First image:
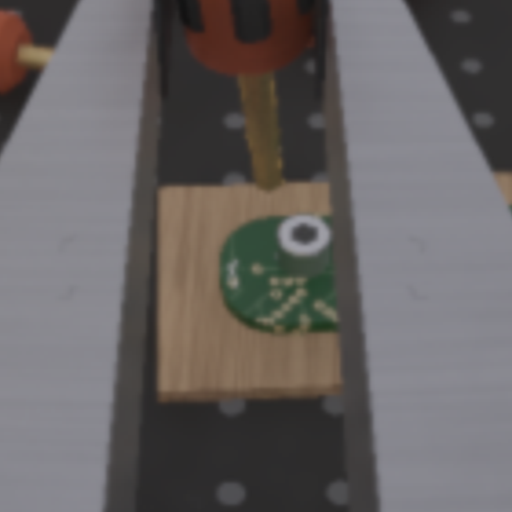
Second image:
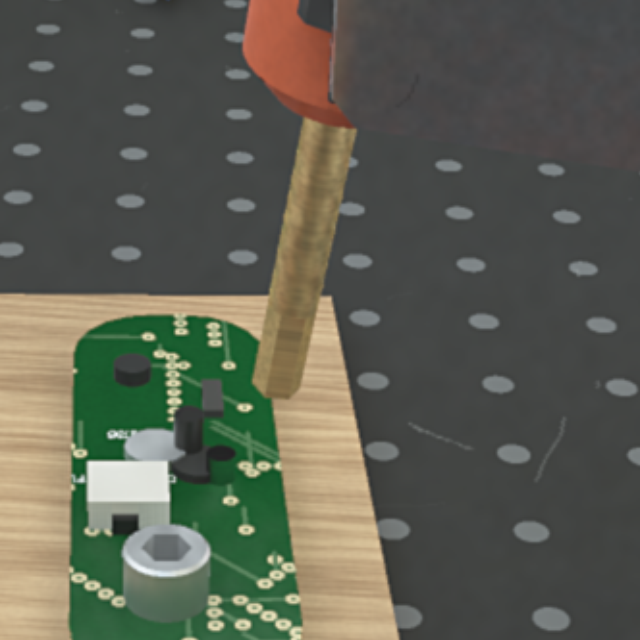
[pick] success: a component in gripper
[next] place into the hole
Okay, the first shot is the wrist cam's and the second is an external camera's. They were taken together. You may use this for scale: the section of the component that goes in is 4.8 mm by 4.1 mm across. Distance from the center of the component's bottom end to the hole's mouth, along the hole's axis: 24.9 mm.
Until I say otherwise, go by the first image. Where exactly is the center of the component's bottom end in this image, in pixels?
[269, 181]
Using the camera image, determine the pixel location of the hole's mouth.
[304, 233]
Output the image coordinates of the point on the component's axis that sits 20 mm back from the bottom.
[258, 99]
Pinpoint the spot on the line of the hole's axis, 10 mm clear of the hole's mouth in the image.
[306, 195]
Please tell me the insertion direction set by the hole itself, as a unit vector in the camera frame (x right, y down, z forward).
[0.00, 0.80, 0.60]
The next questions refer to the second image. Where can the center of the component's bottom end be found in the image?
[275, 387]
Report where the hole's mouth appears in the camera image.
[166, 547]
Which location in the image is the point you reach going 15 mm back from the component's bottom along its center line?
[302, 260]
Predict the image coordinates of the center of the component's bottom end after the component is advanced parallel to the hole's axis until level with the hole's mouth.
[266, 586]
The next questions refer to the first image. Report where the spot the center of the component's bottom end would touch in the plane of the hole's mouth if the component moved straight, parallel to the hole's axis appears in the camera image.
[267, 281]
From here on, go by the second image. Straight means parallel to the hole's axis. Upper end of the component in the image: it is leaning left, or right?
right
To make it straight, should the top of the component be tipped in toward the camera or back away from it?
It should be tipped 5 degrees back away from the camera.
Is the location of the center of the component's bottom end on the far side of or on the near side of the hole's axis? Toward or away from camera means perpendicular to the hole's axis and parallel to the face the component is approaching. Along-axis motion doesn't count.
Near side
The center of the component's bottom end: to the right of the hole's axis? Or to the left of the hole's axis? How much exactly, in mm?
10.9 mm right
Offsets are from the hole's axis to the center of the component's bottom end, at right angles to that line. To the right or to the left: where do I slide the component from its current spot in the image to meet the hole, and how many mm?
To the left, 10.9 mm
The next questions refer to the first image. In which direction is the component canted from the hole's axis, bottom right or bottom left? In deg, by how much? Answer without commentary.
5° right
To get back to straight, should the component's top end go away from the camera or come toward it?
Away
